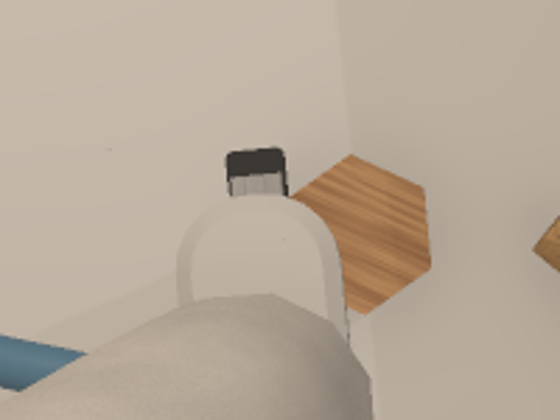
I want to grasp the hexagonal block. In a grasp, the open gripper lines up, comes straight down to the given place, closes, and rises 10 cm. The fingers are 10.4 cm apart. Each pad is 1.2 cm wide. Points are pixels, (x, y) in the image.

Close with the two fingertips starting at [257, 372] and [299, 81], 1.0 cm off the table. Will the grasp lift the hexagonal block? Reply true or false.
false
